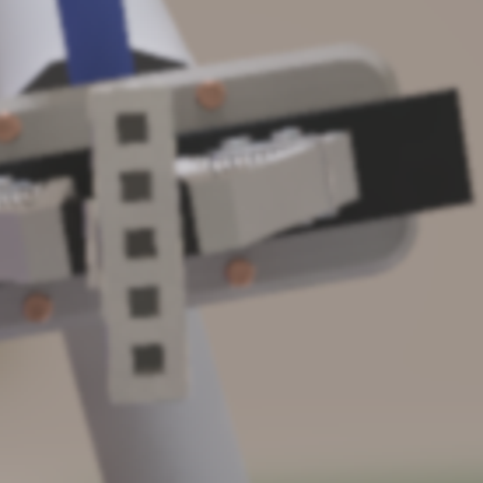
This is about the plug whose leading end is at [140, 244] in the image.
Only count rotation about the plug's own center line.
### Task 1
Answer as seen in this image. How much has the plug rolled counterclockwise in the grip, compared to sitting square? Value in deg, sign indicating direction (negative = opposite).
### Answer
-6
